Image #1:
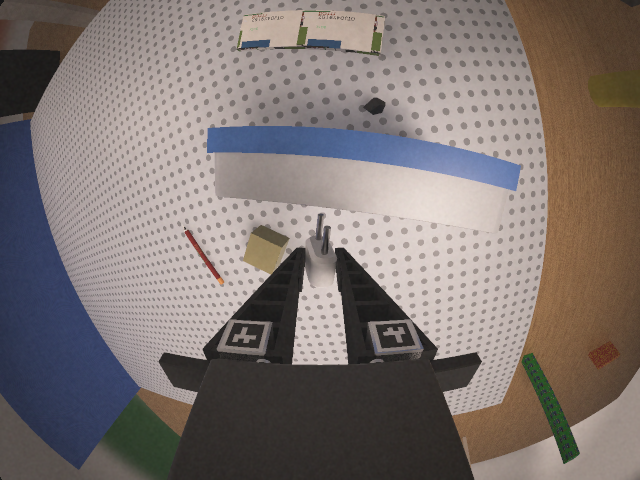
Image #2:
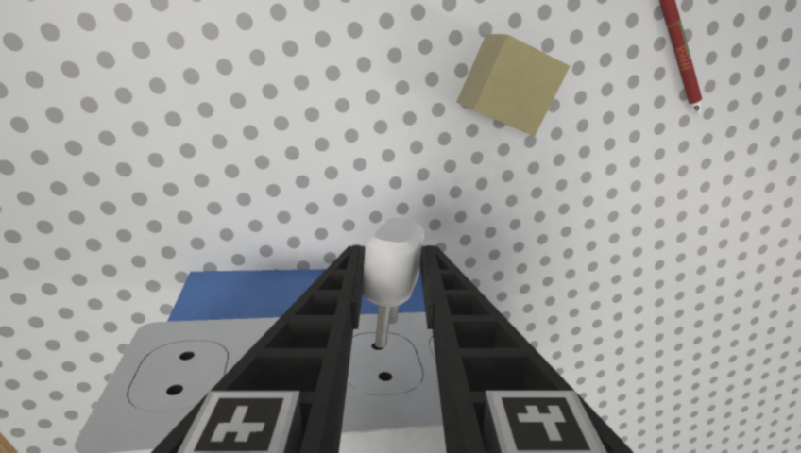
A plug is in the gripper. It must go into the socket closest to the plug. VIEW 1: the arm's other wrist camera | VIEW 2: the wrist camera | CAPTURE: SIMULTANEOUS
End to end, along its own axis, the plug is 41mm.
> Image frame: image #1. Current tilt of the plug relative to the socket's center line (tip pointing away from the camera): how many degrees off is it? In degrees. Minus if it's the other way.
-5
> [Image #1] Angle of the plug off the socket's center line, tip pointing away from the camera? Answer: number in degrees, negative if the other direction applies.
-5
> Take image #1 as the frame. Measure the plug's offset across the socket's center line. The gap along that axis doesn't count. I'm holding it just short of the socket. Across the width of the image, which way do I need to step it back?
To the right.
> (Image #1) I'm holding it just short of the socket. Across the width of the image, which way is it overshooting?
To the left.
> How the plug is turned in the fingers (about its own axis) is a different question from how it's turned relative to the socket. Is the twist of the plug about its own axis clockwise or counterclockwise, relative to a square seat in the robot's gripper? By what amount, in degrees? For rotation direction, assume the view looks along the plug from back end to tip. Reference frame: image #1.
12 deg clockwise
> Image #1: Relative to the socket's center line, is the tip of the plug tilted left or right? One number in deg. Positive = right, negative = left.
2
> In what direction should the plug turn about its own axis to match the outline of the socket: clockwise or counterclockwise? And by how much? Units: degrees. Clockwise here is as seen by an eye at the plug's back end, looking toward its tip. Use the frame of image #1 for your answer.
23 deg counterclockwise
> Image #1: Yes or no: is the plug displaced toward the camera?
Yes
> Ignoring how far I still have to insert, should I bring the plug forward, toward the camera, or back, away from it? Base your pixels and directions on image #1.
I should bring it back.
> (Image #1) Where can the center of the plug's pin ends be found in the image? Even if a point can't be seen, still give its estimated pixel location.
(324, 220)
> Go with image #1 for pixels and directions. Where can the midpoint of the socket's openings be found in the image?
(327, 193)
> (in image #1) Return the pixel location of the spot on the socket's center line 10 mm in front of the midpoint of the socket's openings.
(326, 208)
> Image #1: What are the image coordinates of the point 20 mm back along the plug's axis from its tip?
(320, 248)
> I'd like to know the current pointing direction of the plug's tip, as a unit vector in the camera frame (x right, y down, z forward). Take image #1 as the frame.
[0.10, -0.88, -0.47]
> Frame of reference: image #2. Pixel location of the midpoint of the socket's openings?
(381, 360)
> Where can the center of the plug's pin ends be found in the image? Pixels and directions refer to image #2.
(386, 332)
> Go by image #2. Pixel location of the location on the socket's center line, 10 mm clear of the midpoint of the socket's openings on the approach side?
(383, 340)
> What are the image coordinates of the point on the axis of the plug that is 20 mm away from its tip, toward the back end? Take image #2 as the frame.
(391, 284)
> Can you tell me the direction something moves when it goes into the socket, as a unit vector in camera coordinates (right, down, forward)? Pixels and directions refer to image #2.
[-0.08, 0.92, 0.39]
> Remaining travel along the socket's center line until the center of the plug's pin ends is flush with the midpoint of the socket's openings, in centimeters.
1.63 cm
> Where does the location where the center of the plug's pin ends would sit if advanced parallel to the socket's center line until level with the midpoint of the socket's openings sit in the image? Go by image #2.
(383, 367)
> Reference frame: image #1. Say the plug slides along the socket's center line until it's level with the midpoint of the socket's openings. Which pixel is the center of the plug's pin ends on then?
(326, 194)
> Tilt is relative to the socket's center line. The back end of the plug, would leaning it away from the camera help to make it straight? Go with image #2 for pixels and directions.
No
